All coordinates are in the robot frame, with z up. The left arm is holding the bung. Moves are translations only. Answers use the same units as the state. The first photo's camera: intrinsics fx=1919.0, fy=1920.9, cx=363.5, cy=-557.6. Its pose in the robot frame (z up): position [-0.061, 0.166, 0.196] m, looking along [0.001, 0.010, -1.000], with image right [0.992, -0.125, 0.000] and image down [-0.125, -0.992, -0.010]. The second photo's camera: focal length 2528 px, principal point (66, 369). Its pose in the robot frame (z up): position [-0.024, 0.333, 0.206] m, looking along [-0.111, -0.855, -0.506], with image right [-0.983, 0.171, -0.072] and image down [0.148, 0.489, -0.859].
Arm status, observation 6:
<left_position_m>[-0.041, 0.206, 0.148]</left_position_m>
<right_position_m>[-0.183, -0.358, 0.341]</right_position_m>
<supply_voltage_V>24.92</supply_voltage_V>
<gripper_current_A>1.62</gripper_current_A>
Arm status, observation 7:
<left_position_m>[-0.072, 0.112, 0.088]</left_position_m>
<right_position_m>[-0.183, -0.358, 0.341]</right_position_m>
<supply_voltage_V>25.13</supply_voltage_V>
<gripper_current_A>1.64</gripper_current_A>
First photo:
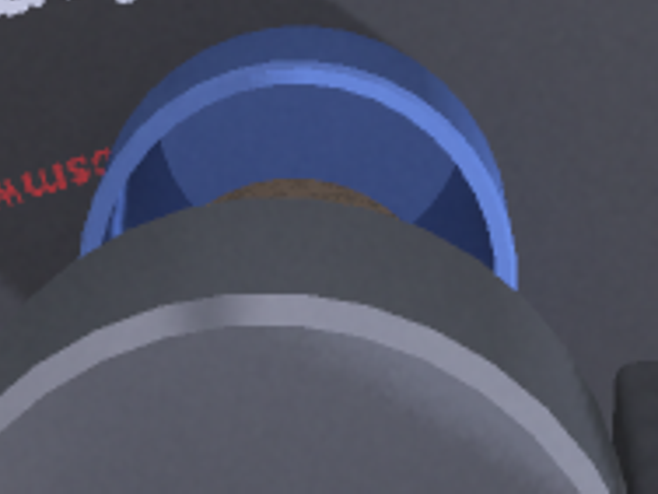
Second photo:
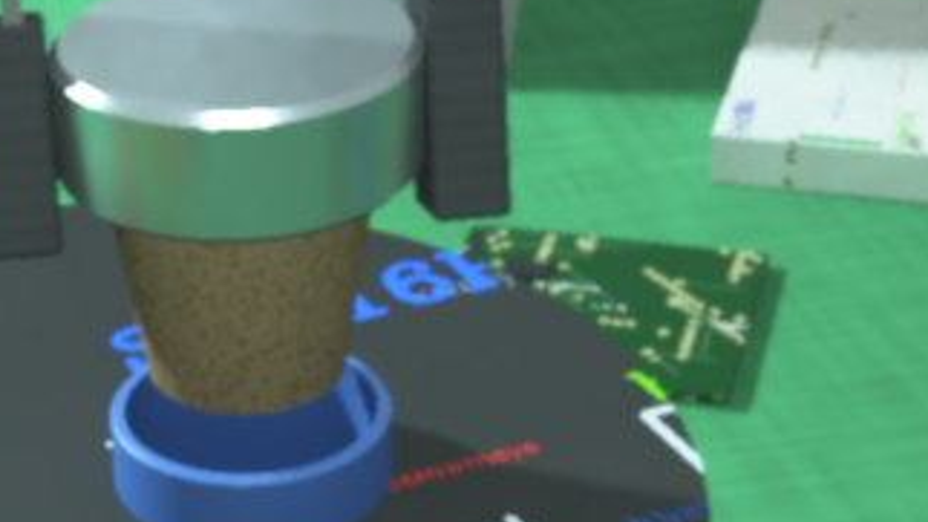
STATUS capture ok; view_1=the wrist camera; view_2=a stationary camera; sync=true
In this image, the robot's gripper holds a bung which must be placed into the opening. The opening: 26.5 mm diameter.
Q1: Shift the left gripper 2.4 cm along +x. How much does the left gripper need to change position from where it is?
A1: [0.024, 0.000, 0.000]

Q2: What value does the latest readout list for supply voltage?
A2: 25.13 V

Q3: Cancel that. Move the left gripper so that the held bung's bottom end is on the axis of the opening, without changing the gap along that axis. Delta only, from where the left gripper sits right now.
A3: [0.000, 0.002, 0.000]
